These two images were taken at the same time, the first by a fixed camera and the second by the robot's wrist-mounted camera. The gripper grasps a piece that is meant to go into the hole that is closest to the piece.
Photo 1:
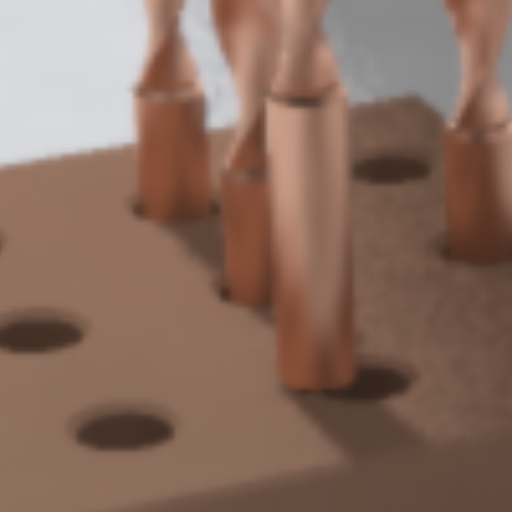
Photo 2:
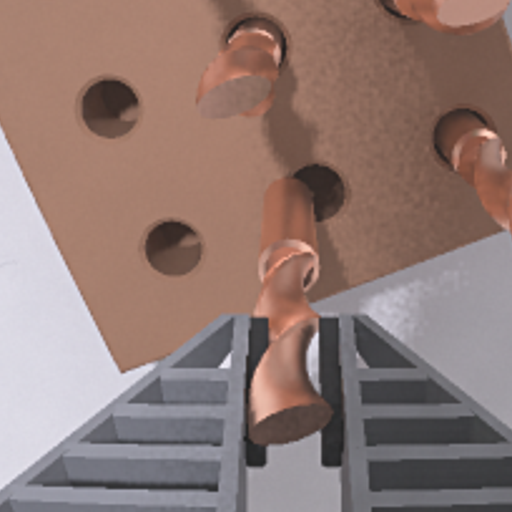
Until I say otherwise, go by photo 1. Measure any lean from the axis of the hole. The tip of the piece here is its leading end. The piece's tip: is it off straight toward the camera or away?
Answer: Away, by 2°.
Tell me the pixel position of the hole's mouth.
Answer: (362, 377)
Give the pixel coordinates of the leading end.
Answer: (317, 380)
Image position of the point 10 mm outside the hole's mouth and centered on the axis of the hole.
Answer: (358, 297)
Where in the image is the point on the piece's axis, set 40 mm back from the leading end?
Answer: (304, 48)
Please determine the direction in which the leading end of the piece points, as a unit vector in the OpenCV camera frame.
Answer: [-0.03, 0.81, 0.58]
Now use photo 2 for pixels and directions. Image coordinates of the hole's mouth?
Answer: (315, 194)
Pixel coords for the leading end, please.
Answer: (288, 199)
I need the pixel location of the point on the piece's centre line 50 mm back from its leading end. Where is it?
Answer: (289, 308)
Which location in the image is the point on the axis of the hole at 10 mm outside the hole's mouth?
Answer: (317, 209)
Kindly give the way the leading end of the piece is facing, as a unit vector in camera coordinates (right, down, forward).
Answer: [-0.01, -0.36, 0.93]
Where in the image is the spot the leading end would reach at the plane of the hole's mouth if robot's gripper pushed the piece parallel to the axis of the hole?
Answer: (288, 199)
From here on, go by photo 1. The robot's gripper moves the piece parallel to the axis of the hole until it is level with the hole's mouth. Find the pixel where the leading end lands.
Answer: (317, 382)
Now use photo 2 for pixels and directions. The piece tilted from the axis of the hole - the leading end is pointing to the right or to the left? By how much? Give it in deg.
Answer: left, 1 deg
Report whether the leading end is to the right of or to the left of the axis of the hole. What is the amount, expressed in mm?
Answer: left, 5.2 mm
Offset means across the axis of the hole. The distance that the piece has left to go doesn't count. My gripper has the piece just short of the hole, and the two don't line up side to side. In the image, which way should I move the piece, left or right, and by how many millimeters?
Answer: Right, 5.2 mm
